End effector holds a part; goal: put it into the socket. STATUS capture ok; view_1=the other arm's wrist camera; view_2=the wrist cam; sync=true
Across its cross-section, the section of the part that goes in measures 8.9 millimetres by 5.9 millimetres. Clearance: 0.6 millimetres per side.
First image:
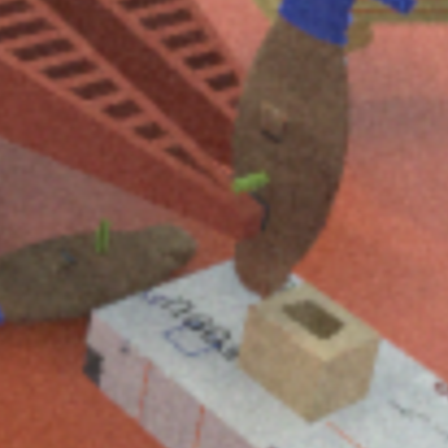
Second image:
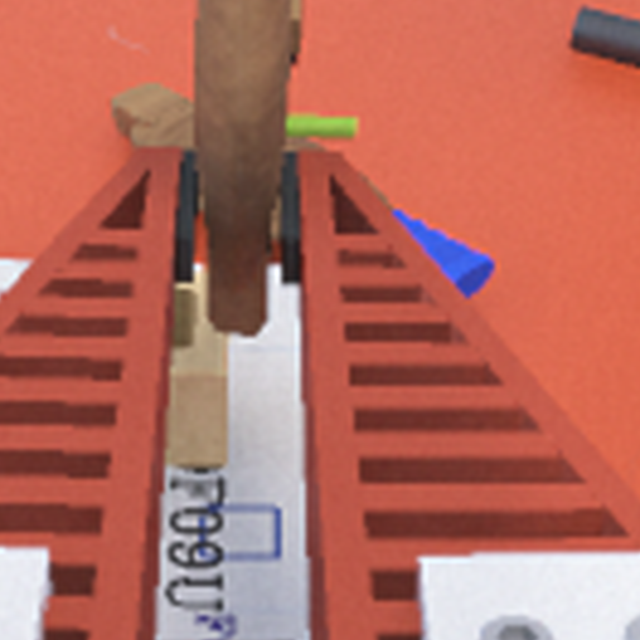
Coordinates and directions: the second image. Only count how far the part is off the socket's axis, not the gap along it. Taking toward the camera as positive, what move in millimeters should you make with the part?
-6.3 mm

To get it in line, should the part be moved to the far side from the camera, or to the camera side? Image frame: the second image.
To the far side from the camera, 6.3 mm.

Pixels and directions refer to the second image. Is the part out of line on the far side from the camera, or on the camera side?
On the camera side, 6.3 mm.

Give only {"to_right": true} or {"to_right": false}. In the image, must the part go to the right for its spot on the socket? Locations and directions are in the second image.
{"to_right": false}
